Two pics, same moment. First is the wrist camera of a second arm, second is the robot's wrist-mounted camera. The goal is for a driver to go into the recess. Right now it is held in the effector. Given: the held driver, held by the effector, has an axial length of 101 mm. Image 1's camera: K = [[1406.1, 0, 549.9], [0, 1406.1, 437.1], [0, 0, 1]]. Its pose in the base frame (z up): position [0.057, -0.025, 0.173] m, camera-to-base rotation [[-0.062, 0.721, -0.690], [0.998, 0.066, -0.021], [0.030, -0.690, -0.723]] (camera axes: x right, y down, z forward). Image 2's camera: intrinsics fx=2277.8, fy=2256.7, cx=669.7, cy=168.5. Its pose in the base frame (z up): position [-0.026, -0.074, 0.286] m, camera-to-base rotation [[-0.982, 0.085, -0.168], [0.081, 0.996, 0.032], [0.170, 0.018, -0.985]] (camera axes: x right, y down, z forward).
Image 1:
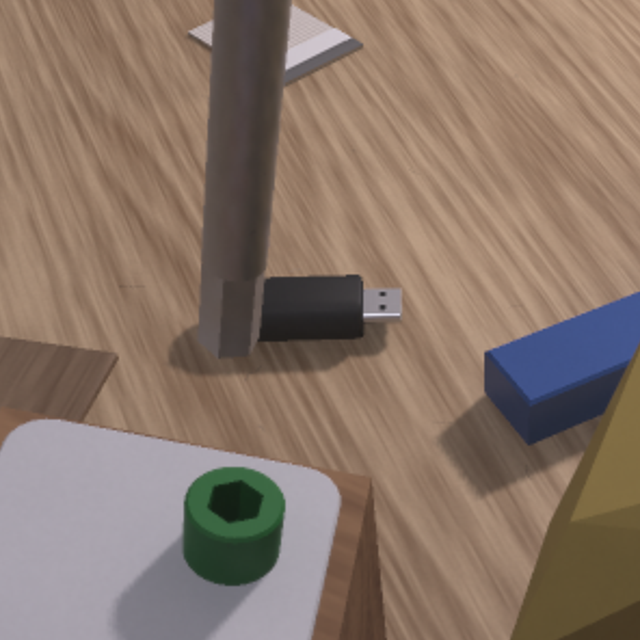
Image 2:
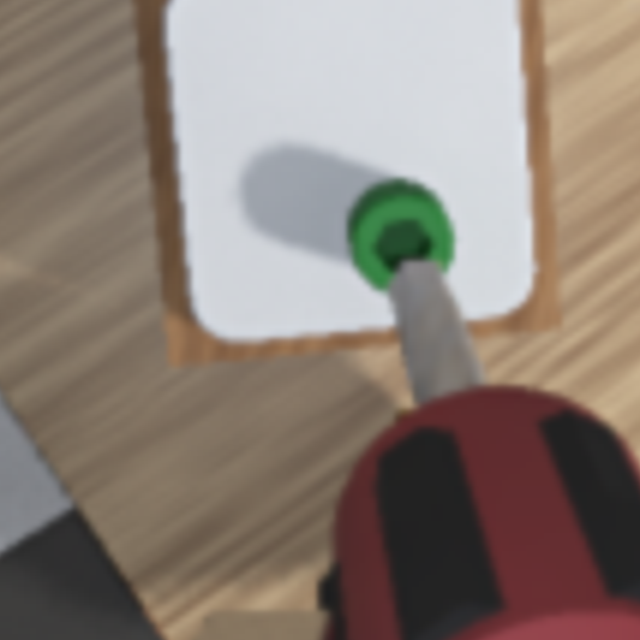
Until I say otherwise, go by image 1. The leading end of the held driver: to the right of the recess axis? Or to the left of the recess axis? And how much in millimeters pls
left, 1.9 mm
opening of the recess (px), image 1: (235,501)
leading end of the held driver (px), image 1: (228,341)
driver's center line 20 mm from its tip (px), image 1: (240,168)
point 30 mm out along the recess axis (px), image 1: (253,290)
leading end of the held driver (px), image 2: (418,287)
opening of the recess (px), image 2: (403,246)
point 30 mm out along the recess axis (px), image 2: (428,328)
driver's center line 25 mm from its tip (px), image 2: (443,367)
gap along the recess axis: 23.2 mm
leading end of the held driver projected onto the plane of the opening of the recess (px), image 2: (400,227)
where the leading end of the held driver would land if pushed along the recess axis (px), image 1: (217,499)
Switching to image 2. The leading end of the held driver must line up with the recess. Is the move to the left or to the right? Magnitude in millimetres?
right, 0.2 mm
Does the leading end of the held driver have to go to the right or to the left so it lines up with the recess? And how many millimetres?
right, 0.2 mm
